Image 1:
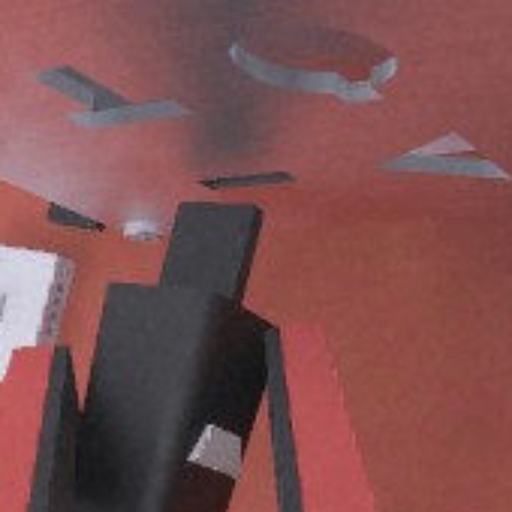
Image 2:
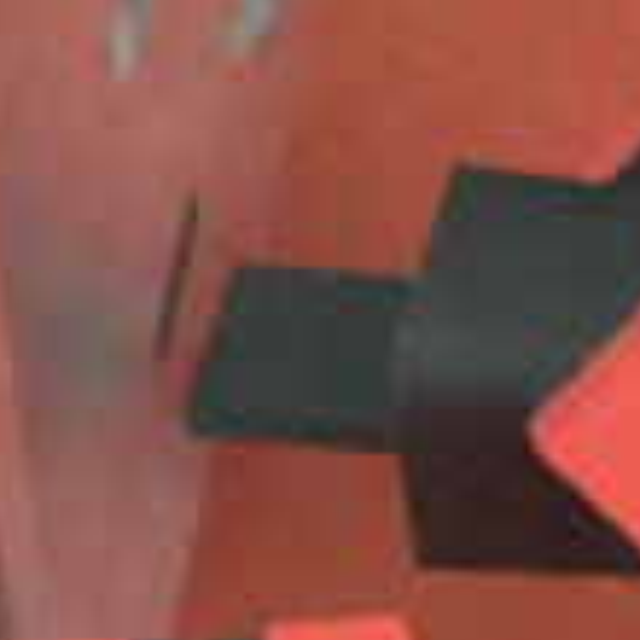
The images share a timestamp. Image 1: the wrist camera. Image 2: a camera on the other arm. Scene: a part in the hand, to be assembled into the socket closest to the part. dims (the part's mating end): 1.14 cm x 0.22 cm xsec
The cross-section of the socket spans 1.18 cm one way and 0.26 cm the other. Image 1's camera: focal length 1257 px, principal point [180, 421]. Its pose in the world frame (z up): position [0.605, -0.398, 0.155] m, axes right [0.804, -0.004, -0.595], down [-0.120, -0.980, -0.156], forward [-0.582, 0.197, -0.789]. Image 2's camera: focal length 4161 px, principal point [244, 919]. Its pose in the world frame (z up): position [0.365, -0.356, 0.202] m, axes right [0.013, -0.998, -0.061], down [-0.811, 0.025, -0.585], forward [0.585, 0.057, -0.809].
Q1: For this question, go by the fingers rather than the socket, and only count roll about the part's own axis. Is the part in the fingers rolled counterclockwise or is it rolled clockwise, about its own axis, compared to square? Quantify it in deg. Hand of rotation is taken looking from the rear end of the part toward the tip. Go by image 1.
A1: Counterclockwise, 31 degrees
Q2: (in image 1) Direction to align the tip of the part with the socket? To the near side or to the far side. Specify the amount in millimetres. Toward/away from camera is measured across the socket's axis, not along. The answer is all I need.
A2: Near side, 3.0 mm
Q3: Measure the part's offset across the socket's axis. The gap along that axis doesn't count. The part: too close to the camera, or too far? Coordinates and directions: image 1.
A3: Too far
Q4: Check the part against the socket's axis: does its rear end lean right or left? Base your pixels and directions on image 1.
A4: Left
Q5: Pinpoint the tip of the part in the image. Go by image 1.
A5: [221, 205]
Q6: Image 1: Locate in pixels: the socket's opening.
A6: [246, 180]
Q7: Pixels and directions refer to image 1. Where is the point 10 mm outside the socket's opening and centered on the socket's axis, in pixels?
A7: [236, 262]
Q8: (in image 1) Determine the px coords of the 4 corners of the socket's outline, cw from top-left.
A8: [200, 181], [282, 173], [294, 180], [212, 188]
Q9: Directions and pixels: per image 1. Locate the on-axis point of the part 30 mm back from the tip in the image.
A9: [160, 445]
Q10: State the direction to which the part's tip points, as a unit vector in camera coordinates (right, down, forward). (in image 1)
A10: [0.24, -0.96, 0.12]
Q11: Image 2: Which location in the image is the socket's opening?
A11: [176, 281]
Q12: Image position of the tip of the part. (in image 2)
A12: [210, 348]
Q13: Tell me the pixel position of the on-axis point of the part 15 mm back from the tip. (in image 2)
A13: [476, 370]
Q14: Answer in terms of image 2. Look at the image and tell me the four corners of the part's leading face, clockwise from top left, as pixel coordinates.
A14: [232, 266], [238, 294], [186, 431], [180, 404]
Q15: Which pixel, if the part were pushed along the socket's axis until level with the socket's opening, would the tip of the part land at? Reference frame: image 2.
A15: [165, 344]
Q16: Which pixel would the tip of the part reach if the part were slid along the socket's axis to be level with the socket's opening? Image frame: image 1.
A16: [223, 185]
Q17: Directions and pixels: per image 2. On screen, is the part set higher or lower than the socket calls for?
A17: lower
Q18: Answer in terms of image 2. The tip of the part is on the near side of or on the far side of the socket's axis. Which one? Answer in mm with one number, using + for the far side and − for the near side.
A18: -2.0
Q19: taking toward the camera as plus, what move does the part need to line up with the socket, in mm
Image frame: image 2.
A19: -2.0 mm
